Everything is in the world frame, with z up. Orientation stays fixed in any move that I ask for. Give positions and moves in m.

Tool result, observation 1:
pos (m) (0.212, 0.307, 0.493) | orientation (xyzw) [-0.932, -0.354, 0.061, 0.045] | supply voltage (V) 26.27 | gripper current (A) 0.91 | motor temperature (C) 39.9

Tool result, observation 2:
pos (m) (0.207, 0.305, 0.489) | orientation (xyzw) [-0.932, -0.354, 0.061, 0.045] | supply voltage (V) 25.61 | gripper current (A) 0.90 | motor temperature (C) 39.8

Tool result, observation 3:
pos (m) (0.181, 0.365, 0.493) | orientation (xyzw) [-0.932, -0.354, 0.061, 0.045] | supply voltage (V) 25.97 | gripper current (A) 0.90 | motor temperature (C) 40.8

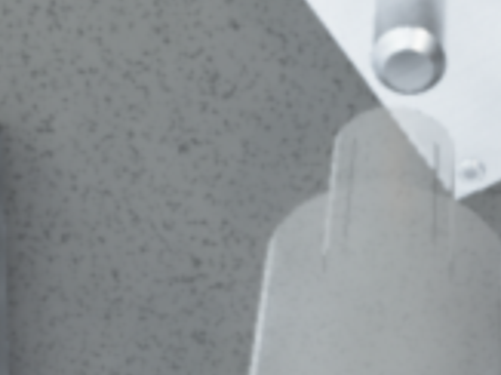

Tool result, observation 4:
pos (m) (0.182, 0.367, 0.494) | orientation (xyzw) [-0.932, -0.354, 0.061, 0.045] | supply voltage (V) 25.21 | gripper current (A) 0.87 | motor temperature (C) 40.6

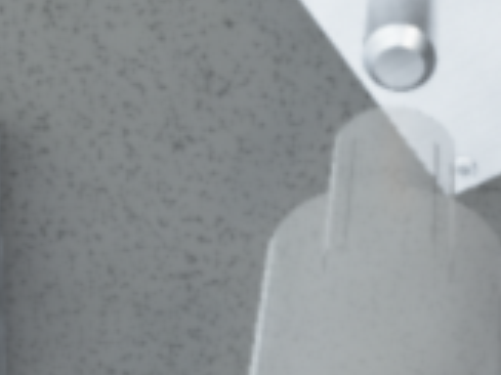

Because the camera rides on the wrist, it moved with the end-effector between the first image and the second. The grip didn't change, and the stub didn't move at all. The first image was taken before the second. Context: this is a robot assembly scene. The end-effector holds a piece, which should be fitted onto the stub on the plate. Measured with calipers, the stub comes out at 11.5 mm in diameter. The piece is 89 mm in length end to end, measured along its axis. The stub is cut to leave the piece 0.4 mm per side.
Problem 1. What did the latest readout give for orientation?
[-0.932, -0.354, 0.061, 0.045]
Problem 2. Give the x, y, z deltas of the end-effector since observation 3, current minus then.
(0.001, 0.002, 0.001)
